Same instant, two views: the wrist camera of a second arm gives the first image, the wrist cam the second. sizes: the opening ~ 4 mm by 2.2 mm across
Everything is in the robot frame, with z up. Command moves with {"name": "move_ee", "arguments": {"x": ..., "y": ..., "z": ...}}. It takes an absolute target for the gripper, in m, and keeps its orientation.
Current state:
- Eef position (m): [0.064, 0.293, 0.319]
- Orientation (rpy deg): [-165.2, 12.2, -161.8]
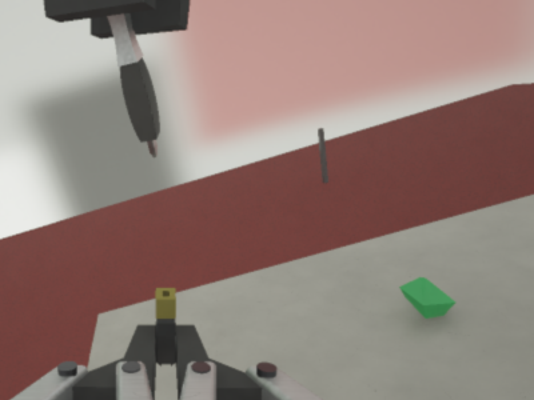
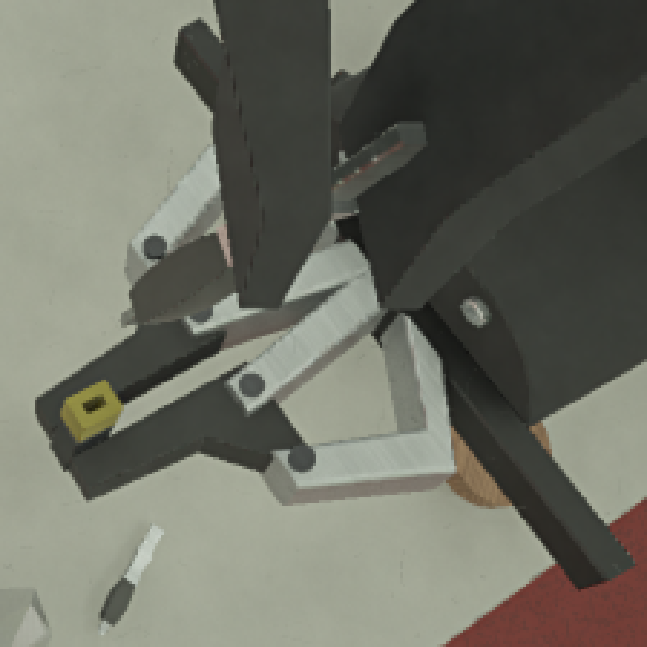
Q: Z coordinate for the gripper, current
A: 0.319 m
